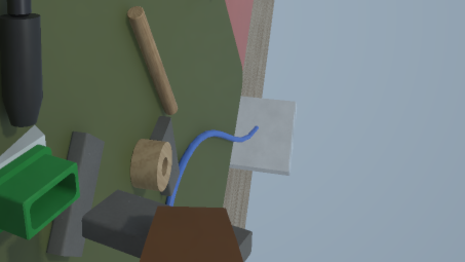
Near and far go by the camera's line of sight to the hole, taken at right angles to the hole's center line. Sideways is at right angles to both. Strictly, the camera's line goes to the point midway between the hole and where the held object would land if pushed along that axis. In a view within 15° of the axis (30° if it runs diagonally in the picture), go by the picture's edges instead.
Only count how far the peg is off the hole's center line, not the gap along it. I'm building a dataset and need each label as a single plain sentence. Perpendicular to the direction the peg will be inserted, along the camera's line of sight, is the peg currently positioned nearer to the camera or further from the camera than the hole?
It is positioned further from the camera.
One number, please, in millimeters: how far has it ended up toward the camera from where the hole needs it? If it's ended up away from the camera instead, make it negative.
-6.1 mm
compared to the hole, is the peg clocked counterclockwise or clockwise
clockwise
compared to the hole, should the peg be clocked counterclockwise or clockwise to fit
counterclockwise
